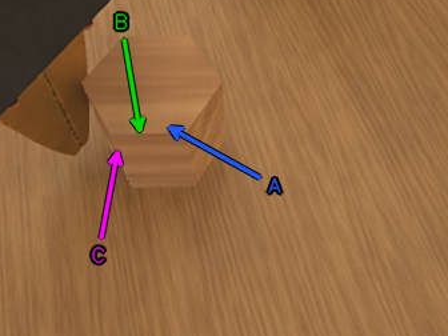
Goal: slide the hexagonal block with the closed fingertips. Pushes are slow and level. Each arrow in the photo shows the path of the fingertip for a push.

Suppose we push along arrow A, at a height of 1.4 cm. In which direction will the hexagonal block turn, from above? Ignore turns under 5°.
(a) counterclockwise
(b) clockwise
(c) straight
c
